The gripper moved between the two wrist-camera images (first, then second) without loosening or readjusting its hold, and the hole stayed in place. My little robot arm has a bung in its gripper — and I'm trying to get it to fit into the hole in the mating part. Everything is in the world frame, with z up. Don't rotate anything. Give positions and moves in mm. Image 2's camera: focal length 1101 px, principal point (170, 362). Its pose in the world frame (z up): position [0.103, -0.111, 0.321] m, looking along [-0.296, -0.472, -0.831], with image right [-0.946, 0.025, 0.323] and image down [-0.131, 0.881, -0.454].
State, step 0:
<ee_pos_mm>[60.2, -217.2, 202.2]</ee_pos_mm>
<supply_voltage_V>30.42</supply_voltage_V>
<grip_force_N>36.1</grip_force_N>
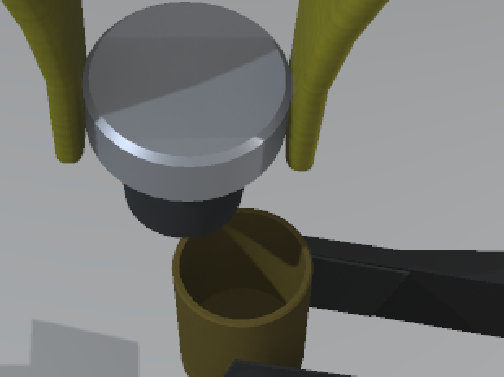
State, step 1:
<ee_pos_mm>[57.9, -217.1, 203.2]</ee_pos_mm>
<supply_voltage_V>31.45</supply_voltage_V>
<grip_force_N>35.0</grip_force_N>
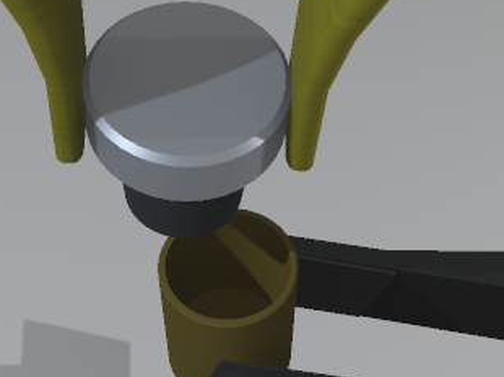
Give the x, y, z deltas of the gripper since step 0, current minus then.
[-2.3, 0.1, 1.0]
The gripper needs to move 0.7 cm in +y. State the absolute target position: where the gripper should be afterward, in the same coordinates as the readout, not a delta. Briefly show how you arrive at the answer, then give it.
Now at [57.9, -217.1, 203.2]
Move by [0.0, 7.0, 0.0]
x: 57.9 + 0.0 = 57.9
y: -217.1 + 7.0 = -210.1
z: 203.2 + 0.0 = 203.2
Answer: [57.9, -210.1, 203.2]
